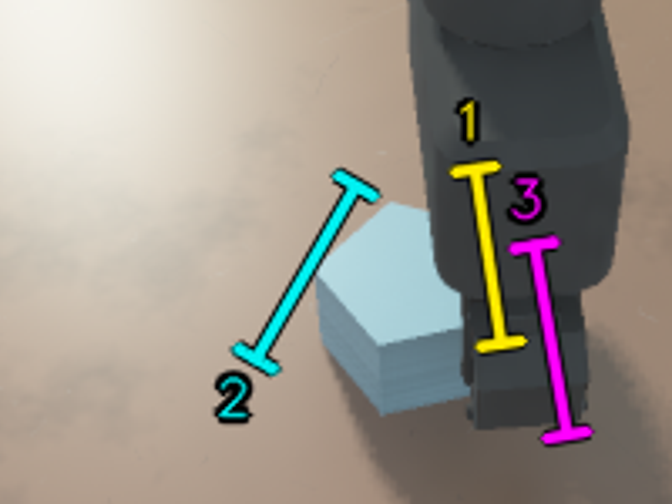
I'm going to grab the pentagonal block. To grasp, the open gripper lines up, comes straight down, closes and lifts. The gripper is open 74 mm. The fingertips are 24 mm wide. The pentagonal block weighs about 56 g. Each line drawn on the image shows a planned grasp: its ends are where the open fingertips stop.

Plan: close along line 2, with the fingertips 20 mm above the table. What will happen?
A finger catches its edge, and pushes it aside.
